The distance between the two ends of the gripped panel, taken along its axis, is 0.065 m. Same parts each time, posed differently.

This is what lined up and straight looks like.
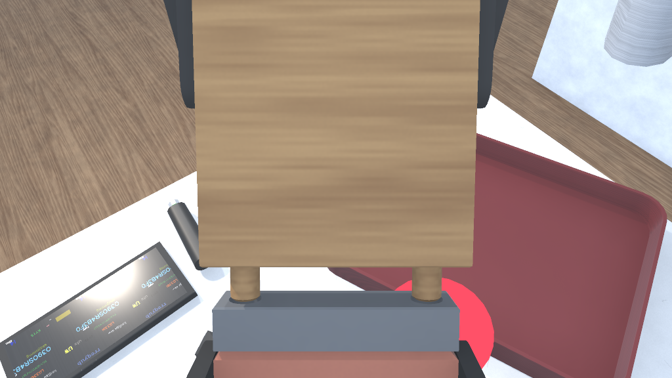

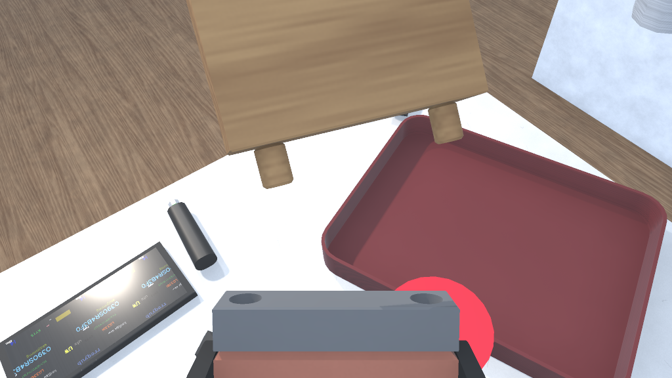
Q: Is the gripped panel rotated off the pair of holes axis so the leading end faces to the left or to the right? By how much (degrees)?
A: Right, 13.9 degrees
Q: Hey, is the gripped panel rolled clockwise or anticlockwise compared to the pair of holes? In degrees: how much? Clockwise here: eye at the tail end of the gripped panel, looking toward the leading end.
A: Anticlockwise, 16.2 degrees
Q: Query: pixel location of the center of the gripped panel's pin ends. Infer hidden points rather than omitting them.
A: (368, 162)
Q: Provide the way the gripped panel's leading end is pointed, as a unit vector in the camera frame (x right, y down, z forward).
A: [0.24, 0.97, 0.08]

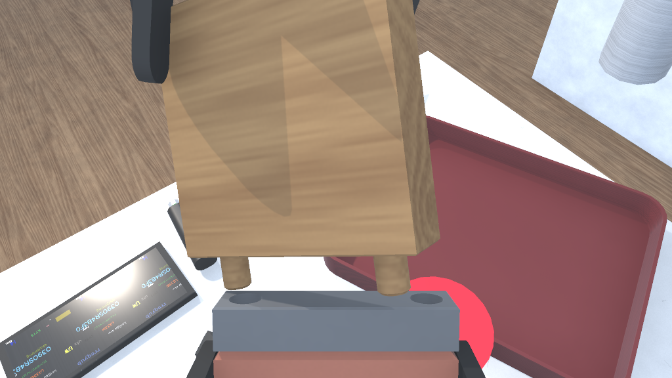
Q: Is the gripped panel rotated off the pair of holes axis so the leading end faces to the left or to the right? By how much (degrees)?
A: Right, 7.3 degrees
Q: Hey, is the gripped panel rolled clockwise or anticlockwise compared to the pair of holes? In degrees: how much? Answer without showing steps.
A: Clockwise, 30.0 degrees
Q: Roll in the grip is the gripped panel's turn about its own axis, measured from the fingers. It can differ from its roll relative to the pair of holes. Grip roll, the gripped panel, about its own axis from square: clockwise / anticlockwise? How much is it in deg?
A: Clockwise, 30.5 degrees
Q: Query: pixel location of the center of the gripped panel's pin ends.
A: (308, 289)
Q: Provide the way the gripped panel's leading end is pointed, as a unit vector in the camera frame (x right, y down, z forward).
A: [0.13, 0.99, 0.06]

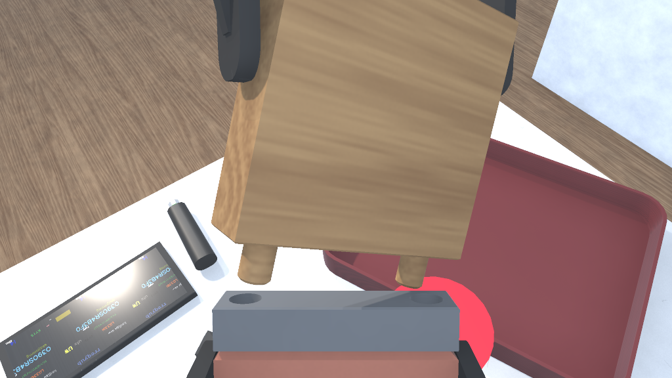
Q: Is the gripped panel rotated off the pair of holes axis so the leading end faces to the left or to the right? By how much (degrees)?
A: Left, 12.4 degrees
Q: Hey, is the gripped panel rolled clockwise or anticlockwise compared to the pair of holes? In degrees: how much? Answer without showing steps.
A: Anticlockwise, 32.6 degrees
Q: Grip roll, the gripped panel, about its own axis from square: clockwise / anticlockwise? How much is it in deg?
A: Anticlockwise, 1.0 degrees
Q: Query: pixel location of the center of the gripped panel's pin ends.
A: (339, 282)
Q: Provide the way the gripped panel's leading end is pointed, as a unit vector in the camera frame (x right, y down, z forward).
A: [-0.21, 0.97, 0.09]

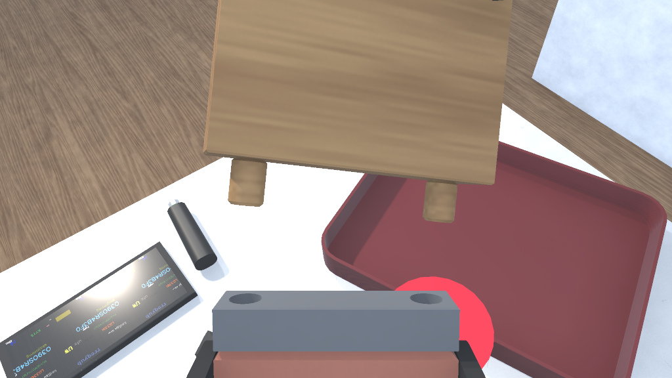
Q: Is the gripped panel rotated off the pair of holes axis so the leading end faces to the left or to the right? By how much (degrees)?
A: Left, 5.6 degrees
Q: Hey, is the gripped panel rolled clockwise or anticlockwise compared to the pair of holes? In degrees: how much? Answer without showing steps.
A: Anticlockwise, 17.8 degrees
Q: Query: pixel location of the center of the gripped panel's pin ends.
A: (348, 213)
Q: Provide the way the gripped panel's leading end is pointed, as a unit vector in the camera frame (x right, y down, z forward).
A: [-0.10, 1.00, 0.00]

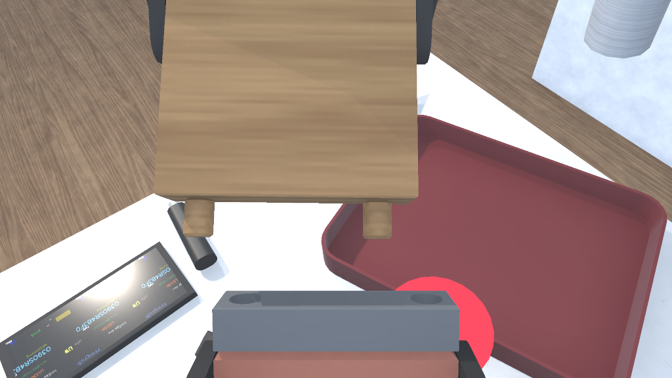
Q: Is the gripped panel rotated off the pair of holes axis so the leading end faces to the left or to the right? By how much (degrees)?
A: Left, 1.4 degrees
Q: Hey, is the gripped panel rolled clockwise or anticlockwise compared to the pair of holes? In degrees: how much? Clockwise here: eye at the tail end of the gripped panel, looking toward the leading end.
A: Anticlockwise, 0.5 degrees
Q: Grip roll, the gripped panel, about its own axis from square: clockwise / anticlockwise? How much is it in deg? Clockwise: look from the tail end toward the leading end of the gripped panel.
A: Anticlockwise, 0.1 degrees
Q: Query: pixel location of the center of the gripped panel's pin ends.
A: (287, 237)
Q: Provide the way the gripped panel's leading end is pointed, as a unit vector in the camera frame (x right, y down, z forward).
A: [-0.01, 0.99, -0.14]

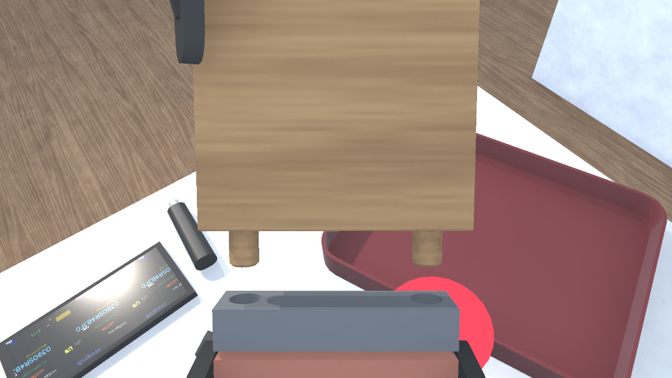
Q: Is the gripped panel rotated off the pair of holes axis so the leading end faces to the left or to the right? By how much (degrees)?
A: Right, 0.1 degrees
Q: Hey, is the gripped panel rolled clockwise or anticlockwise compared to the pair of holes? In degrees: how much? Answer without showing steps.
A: 0.0 degrees
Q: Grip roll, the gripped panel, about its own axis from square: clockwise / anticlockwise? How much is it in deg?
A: Clockwise, 25.5 degrees
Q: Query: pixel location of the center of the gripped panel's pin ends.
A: (335, 264)
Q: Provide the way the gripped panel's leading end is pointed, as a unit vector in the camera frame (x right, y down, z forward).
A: [0.00, 1.00, 0.10]

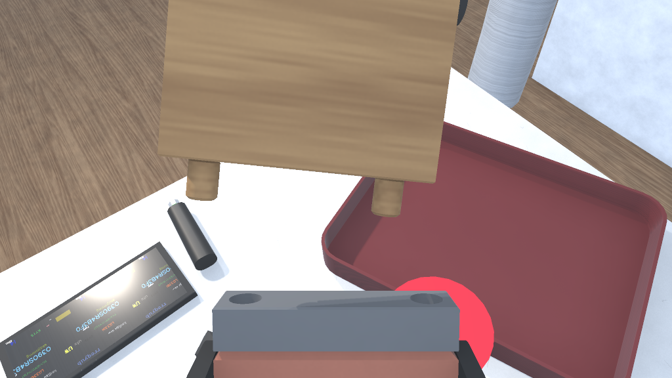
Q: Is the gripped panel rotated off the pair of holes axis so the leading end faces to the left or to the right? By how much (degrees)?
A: Left, 6.4 degrees
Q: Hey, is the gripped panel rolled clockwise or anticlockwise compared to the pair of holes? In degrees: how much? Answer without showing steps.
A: Anticlockwise, 8.9 degrees
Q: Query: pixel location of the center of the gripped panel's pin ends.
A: (296, 207)
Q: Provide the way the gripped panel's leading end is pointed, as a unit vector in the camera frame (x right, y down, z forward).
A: [-0.11, 0.99, 0.11]
